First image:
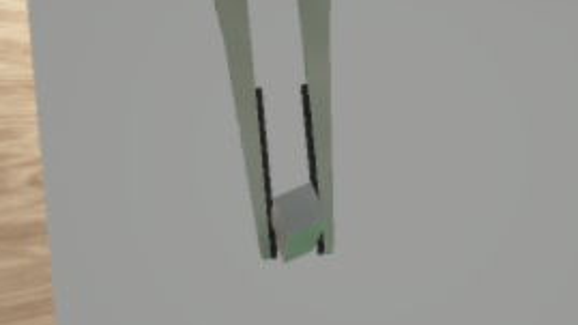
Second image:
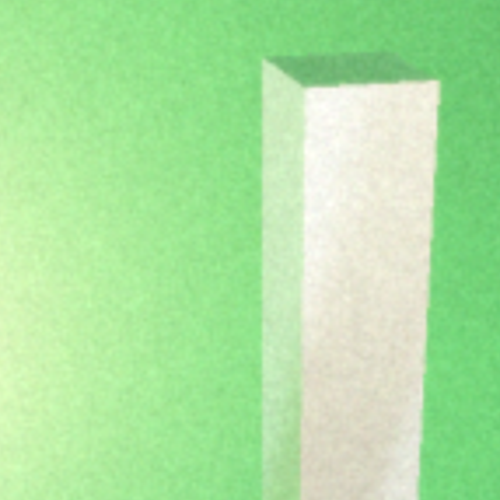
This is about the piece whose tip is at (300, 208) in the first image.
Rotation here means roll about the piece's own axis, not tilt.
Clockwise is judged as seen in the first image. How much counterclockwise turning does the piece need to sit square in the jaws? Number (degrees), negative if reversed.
-18
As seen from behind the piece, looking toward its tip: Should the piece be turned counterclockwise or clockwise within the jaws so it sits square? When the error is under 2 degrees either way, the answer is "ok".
counterclockwise
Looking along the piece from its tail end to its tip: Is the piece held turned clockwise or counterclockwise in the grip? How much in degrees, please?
18 degrees clockwise
